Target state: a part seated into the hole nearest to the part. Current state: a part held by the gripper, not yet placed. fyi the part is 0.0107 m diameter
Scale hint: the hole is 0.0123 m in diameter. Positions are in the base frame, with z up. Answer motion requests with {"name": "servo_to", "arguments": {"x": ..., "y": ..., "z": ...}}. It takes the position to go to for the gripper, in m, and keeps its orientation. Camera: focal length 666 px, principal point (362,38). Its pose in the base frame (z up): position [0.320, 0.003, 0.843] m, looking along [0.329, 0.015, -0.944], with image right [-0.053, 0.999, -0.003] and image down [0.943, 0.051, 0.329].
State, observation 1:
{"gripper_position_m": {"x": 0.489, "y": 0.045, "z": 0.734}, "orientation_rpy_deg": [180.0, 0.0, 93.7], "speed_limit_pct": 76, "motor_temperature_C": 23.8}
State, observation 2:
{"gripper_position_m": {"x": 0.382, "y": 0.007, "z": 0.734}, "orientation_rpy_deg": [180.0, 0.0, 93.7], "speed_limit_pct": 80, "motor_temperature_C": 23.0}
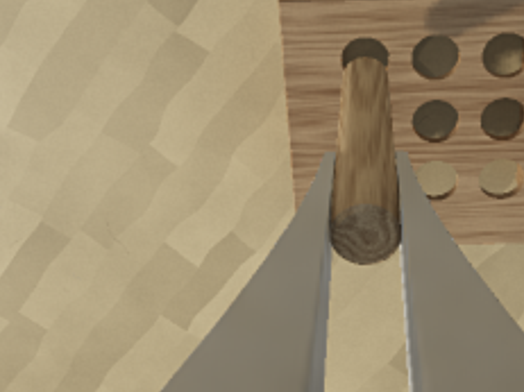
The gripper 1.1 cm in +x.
{"name": "servo_to", "arguments": {"x": 0.393, "y": 0.007, "z": 0.734}}

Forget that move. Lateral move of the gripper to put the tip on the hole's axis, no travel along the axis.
{"name": "servo_to", "arguments": {"x": 0.382, "y": 0.007, "z": 0.734}}
